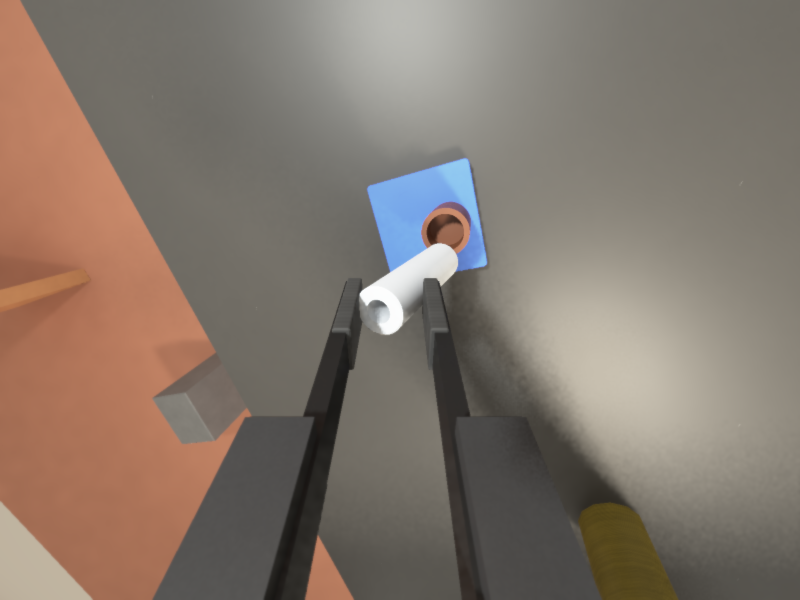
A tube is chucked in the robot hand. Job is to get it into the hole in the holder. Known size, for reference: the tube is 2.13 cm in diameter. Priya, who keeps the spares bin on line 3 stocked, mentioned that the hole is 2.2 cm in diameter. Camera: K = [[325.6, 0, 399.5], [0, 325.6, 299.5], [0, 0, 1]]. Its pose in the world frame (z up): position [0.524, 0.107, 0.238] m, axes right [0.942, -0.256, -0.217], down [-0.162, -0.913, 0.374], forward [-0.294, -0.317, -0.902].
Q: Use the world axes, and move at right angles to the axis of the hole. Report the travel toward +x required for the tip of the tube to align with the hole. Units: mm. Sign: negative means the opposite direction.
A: 6
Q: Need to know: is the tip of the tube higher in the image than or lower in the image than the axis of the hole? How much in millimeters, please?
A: 16 mm lower
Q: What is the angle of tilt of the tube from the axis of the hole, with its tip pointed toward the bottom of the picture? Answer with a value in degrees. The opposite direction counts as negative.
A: -1
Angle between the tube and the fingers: 26°
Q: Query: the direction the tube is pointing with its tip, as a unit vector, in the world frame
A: [0.22, -0.04, -0.97]
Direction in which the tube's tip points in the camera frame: [0.43, -0.36, 0.83]
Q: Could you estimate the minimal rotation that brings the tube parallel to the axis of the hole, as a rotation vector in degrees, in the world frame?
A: [2, 13, 0]
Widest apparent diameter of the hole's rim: 38 px
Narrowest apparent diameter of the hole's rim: 37 px
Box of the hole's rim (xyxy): [426, 213, 464, 251]
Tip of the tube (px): (440, 261)
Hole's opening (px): (445, 232)
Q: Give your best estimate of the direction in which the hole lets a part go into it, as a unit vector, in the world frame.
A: [0.00, 0.00, -1.00]
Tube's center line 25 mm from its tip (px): (425, 273)
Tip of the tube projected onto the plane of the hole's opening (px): (441, 259)
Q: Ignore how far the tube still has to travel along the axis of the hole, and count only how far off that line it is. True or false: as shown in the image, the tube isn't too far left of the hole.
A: False
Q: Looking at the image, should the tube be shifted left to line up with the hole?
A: No
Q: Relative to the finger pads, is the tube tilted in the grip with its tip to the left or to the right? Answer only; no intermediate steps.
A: Right
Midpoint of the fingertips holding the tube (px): (392, 296)
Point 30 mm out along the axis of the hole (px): (439, 244)
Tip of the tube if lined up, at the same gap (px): (444, 234)
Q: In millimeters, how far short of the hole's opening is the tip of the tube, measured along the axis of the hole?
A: Unclear from nearly end-on: roughly 0 to 11 mm. A side view would settle it.
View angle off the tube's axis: 24°
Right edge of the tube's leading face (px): (457, 263)
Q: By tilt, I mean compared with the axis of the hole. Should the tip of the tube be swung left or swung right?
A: It should be swung left.
